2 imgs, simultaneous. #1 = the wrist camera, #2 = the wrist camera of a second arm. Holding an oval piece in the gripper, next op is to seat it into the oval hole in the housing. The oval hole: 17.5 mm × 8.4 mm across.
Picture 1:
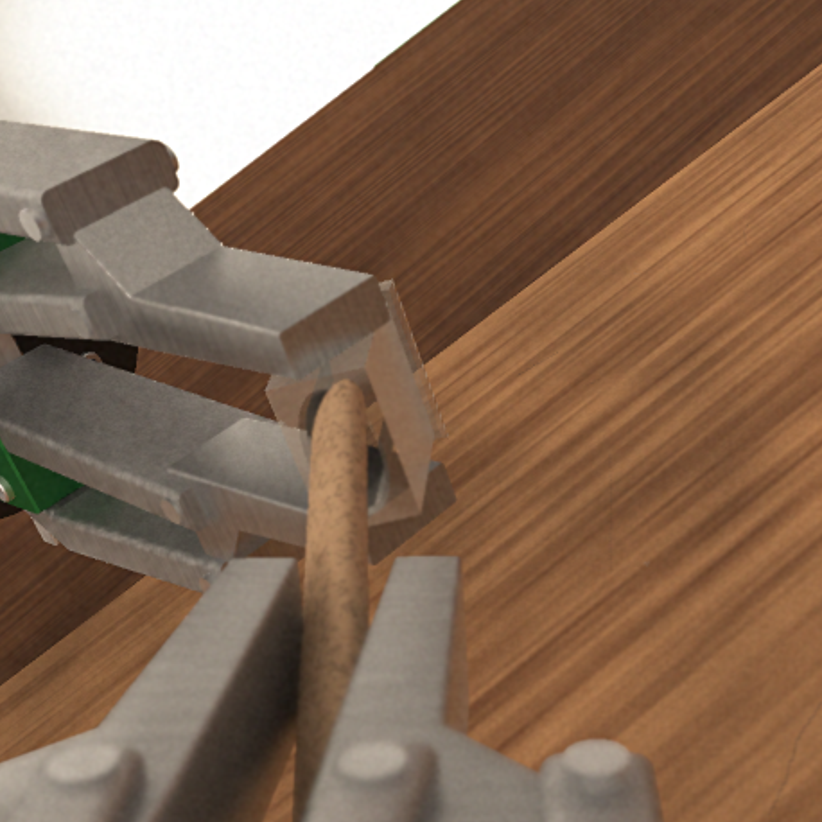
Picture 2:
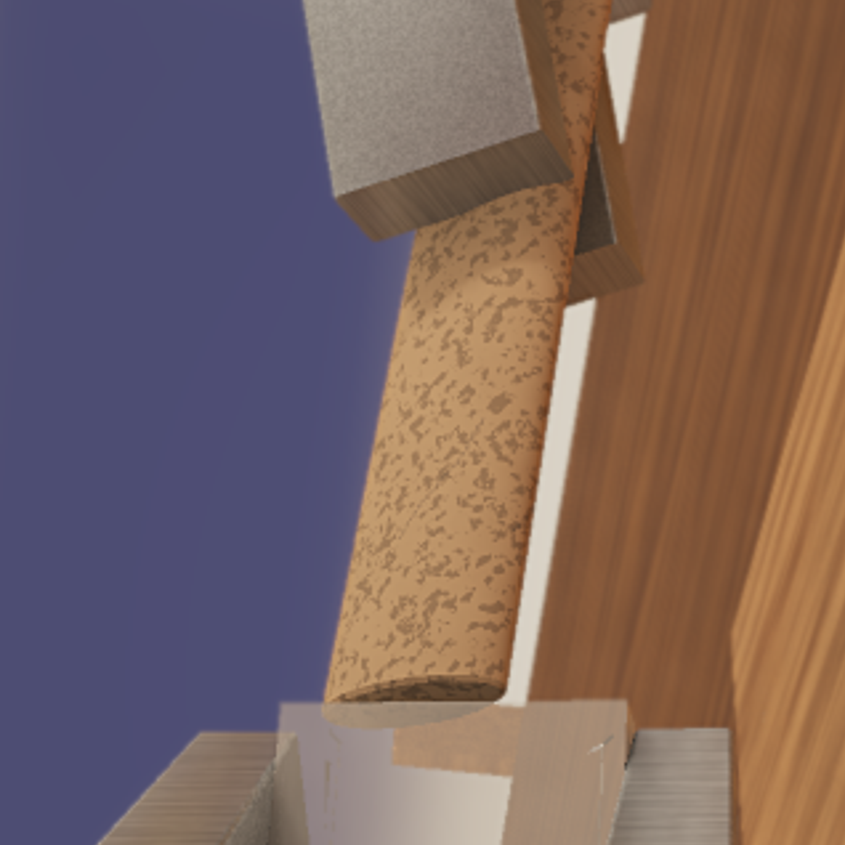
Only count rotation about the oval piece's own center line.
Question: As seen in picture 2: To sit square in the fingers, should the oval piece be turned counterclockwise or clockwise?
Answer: Clockwise
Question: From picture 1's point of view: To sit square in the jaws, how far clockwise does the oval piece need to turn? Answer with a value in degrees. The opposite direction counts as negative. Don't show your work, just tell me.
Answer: -15.5
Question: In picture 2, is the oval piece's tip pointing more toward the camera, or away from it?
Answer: Toward
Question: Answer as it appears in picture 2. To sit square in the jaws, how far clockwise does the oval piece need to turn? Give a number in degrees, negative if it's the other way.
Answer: 15.5
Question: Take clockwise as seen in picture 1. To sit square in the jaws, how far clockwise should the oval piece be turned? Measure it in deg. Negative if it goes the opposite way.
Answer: -15.5
